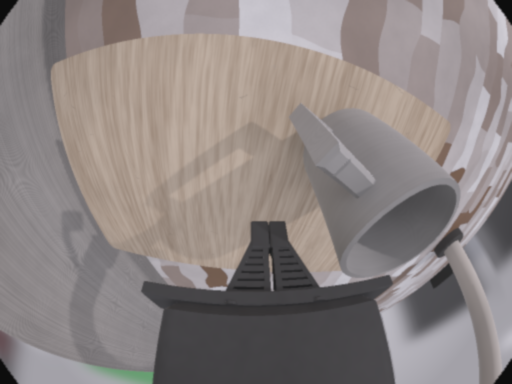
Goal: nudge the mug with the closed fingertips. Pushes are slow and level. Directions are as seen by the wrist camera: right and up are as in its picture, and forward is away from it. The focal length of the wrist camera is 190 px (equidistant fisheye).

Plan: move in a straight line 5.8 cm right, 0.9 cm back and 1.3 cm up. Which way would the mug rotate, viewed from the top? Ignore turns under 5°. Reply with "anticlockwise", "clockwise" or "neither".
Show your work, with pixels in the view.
The push goes from (267, 226) to (366, 203).
In the view, it goes mostly right.
The center of mass is at (364, 176). Projected to the push's height, it's at (381, 199).
The push's line passes through the center of mass.
Pushing right, through the center of mass, slides it with almost no turn.
Answer: neither

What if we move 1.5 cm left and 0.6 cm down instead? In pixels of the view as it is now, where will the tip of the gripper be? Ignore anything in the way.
(242, 236)

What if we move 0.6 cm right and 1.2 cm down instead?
(278, 246)

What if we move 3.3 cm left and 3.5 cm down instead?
(213, 279)

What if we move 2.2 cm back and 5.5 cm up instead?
(270, 117)
